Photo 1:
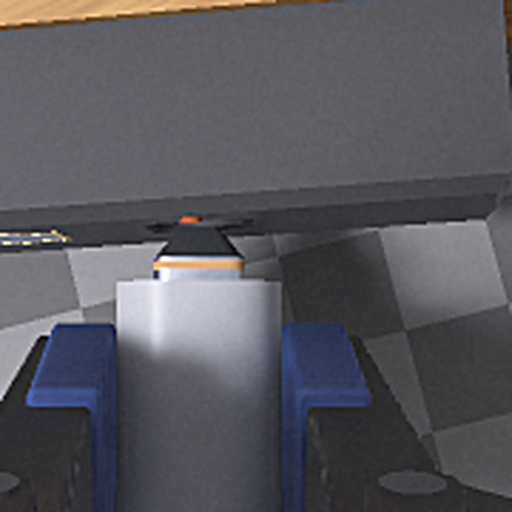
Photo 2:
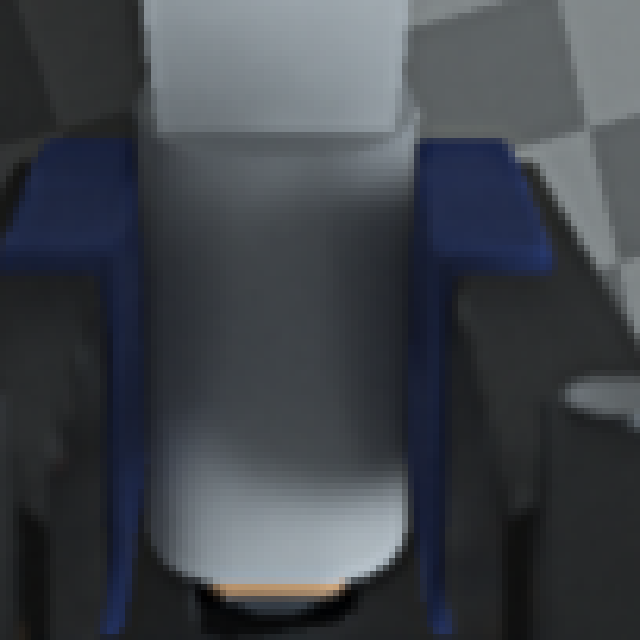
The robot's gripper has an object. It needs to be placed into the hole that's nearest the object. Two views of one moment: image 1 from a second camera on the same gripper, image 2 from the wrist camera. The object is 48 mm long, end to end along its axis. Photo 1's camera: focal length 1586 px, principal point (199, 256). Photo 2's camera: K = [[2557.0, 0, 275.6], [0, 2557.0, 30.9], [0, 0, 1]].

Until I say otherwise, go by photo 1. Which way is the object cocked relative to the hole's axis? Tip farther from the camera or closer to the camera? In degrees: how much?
Closer, 1 degree

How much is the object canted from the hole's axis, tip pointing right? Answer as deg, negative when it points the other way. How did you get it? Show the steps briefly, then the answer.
Tip at (199, 227)
20 mm back along its center line: (199, 428)
If it were straight, that would be at (210, 428)
The difference has a component of 11.8 px left
At about 10.12 px/mm, that's 11.8 / 10.12 = 1.2 mm
Its tail end leans asin(1.2 / 20) = 3° that way, so its tip points right
So: 3

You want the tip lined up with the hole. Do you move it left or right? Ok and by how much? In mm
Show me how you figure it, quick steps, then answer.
Tip at (199, 227), hole at (202, 226)
Gap along the axis ≈ 0.3 mm
Pushed straight in, it lands at (198, 224)
Its miss has a component of 3.8 px left
Scale that way ≈ 9.96 px/mm
Offset = 3.8 / 9.96 = 0.4 mm
So: Right, 0.4 mm

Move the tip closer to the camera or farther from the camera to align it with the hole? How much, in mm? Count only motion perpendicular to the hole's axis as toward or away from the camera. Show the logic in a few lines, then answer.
Photo 1: tip at (199, 227), hole at (202, 226)
Photo 2: tip at (276, 592), hole at (270, 577)
Let g be the gap along the axis, d the offset away from photo 1's camera, and s the offset to the right in photo 1
s ≈ -0.4 mm
In photo 1 it looks 0.1 mm out along the axis: 0.99 g + 0.1 d = 0.1
In photo 2 it looks -1.0 mm out along the axis: 0.77 g + 0.63 d + 0.03 s = -1.0
Solving: g = 0.3 mm, d = -1.9 mm
So: Farther, 1.9 mm
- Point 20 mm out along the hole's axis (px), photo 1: (214, 425)
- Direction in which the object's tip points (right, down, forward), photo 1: [0.00, -1.00, 0.07]
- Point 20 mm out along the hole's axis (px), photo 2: (251, 323)
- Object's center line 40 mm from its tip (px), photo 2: (276, 43)
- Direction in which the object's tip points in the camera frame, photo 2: [0.00, 0.89, 0.45]
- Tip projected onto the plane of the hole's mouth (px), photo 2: (276, 595)

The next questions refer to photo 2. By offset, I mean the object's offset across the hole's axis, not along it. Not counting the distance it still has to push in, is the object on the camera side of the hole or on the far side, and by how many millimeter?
On the camera side, 1.9 mm.

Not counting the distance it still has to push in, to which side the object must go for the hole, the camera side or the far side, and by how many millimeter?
To the far side, 1.9 mm.
